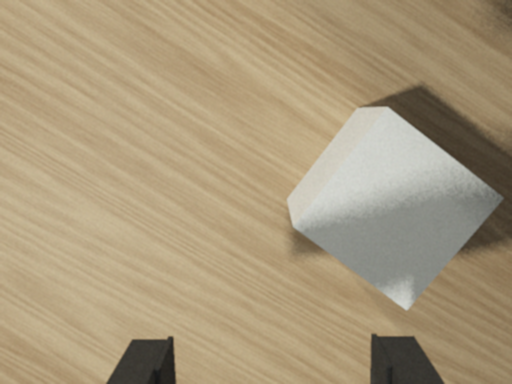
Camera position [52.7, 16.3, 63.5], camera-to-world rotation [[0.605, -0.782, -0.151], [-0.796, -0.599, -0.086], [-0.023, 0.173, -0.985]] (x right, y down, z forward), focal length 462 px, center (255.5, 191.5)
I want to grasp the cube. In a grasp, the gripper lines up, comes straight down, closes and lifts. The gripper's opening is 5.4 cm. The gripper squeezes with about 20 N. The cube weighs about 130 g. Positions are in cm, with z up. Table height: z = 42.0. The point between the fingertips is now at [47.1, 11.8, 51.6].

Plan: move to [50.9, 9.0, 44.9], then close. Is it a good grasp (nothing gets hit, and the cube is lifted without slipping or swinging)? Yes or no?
No

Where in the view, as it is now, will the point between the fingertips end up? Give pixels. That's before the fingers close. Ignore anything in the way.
[379, 253]

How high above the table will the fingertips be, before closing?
2.9 cm

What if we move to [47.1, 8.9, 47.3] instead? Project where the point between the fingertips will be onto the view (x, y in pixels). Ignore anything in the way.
[333, 350]

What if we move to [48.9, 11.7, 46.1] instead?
[301, 260]
